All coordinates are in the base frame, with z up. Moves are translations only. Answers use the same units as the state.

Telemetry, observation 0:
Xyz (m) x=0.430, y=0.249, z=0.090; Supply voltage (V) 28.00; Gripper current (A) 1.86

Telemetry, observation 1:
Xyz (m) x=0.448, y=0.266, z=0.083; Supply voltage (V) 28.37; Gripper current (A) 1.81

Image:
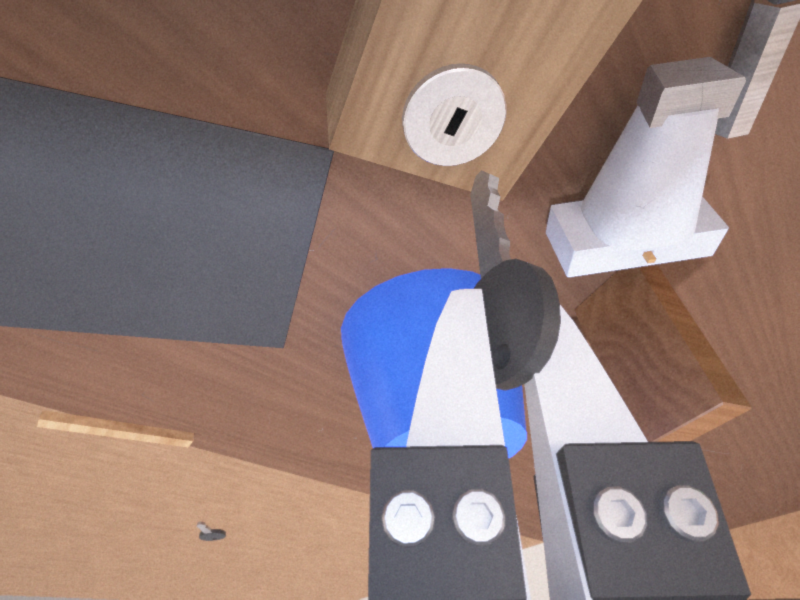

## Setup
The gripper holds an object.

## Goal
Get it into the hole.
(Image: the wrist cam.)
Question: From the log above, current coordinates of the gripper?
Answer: x=0.448, y=0.266, z=0.083
